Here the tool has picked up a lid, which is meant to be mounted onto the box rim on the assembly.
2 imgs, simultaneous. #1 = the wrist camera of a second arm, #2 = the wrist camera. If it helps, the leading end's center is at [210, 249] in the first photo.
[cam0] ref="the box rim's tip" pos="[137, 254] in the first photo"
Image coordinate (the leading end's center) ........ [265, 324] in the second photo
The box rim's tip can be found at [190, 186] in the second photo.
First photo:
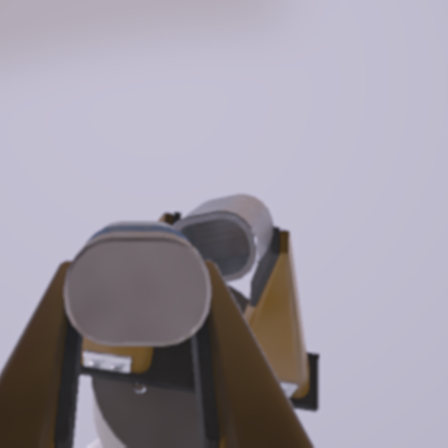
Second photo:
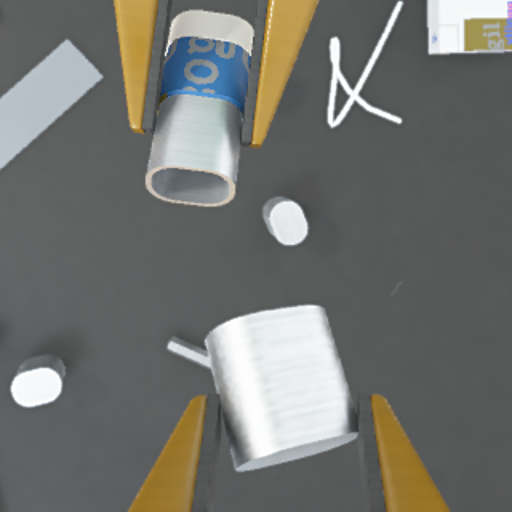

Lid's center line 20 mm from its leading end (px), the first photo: [228, 230]
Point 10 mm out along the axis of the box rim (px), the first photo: [137, 248]
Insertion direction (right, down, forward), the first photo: [0.02, -0.12, -0.99]
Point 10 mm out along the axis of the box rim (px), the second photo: [184, 226]
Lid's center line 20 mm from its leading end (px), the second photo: [294, 432]
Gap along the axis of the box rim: 31.0 mm
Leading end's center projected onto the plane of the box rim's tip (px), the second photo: [274, 190]
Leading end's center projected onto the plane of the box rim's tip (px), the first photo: [225, 265]
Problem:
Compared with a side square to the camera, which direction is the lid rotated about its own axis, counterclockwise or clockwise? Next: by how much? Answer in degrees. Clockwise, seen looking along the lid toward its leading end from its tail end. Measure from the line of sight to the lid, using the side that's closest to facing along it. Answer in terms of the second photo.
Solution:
Clockwise, 25.3 deg
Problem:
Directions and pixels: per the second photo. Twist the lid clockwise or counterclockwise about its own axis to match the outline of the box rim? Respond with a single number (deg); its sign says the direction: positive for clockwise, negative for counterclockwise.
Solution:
-13.2
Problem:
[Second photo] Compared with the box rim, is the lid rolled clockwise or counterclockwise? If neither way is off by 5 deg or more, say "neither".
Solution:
Clockwise
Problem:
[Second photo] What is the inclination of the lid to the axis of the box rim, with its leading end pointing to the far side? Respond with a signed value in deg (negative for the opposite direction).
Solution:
-9.0
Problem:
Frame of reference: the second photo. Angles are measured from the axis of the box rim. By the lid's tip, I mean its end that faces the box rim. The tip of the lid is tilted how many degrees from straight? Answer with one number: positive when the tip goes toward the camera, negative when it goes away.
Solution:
+9.0°
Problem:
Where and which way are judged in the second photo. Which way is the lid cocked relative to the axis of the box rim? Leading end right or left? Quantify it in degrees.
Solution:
Left, 19.3 deg
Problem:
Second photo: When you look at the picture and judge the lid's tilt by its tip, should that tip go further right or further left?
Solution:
The tip should go further right.
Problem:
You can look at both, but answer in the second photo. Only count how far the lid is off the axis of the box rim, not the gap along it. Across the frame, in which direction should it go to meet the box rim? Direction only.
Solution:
left
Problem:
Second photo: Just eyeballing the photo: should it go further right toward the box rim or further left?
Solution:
It should go further left.
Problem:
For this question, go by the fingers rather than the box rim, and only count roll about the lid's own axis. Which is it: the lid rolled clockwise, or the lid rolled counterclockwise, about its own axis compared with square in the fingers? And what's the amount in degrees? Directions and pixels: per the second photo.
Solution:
Clockwise, 22.7 deg
